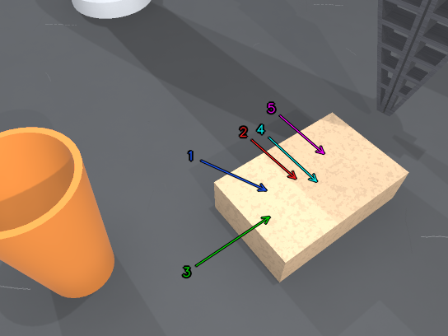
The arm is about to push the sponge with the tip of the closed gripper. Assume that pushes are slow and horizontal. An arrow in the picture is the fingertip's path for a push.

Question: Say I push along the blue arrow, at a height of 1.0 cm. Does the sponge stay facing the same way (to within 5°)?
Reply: No
